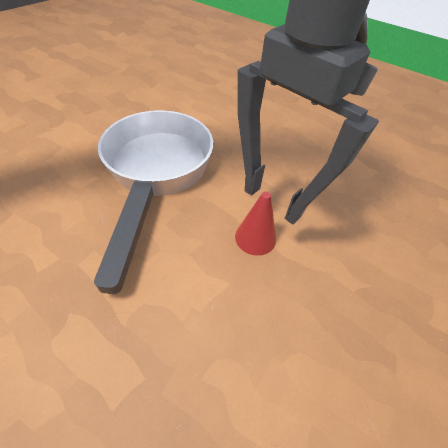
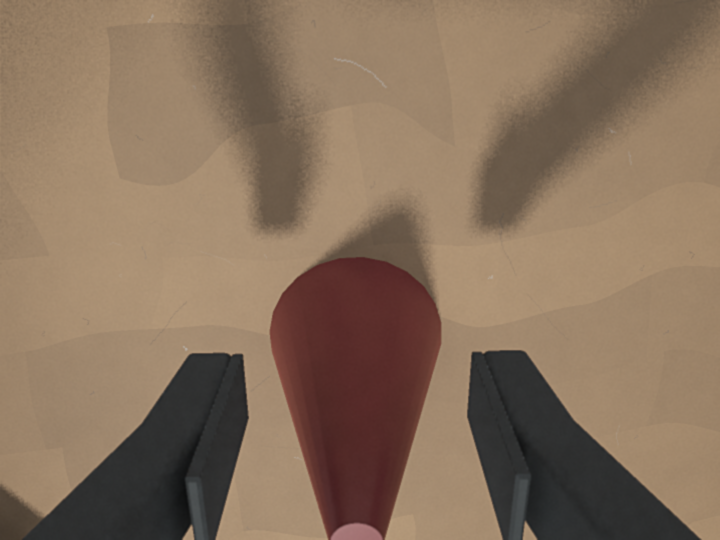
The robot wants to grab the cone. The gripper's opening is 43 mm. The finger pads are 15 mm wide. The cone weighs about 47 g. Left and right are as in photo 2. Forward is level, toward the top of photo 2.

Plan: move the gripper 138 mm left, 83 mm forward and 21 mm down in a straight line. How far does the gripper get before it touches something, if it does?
All the way
